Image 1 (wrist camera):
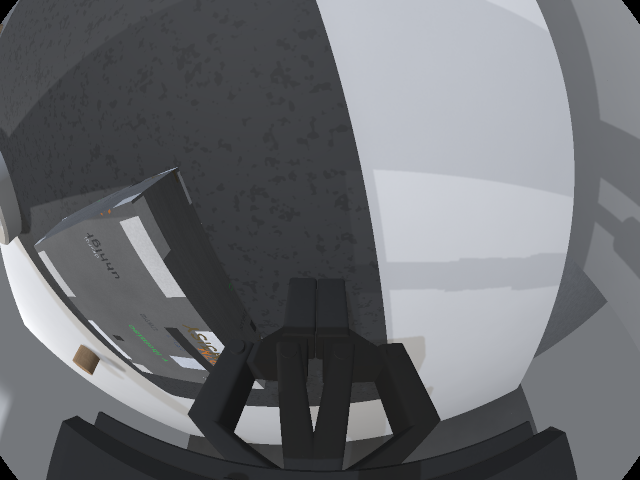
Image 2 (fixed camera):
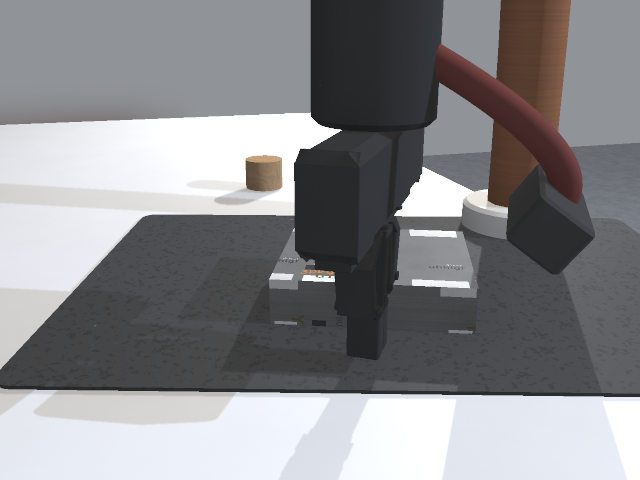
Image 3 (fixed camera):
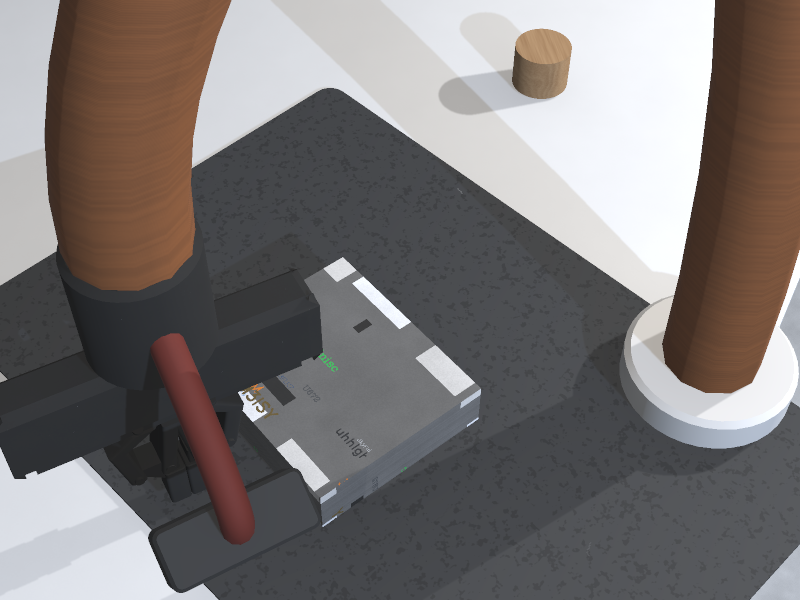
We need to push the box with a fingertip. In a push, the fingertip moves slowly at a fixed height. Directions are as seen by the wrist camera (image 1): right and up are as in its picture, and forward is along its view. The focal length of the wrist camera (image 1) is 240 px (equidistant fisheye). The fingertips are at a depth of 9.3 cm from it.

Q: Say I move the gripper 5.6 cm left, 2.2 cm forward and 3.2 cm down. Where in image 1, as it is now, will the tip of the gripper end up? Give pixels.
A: (214, 335)

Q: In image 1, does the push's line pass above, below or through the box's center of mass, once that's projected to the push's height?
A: Below it

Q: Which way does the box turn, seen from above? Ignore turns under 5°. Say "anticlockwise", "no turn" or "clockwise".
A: clockwise

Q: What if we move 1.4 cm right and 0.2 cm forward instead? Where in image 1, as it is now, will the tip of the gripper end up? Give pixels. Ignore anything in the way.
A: (351, 290)

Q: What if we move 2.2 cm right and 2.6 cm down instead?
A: (369, 350)

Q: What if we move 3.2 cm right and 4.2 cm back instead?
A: (447, 324)

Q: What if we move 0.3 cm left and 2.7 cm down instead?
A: (309, 354)
